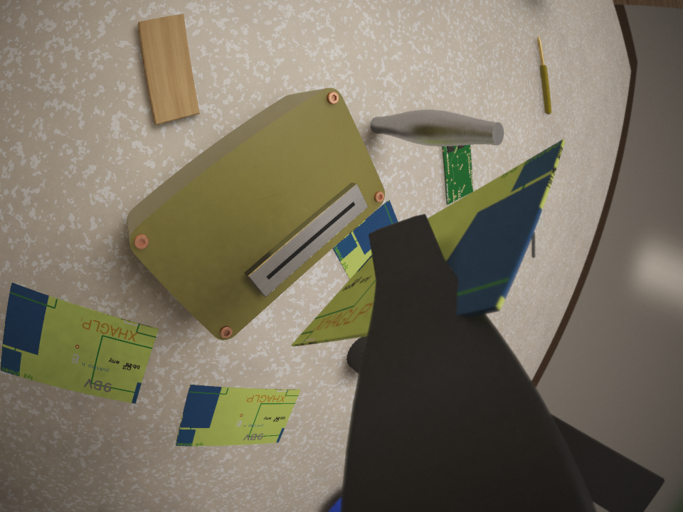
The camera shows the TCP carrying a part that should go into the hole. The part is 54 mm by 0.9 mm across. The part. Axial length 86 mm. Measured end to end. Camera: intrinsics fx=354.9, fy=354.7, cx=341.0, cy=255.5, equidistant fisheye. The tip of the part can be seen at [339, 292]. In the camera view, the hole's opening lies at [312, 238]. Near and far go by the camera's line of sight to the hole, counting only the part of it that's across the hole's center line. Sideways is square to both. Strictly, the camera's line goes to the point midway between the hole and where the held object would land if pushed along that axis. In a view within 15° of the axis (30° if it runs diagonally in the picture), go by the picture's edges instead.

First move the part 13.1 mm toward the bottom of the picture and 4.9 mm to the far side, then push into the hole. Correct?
No. That move goes the wrong way. Tilt the part's rear end 25° toward the bottom of the picture and 25° to the far side, pivoting on its tip. Move the part 13.1 mm toward the top of the picture and 4.9 mm to the far side. Then slide it straight in.
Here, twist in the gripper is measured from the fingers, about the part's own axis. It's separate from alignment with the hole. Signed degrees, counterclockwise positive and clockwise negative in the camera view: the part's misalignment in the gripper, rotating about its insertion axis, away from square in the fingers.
-4°
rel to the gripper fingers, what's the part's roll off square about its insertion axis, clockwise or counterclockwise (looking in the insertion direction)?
clockwise
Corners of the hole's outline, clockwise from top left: [266, 276], [353, 201], [354, 205], [269, 279]
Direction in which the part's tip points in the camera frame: [-0.43, 0.27, 0.86]
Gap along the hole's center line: 39.5 mm
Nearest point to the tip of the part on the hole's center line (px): [366, 266]
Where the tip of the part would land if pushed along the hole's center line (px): [290, 259]
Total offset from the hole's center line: 14.0 mm
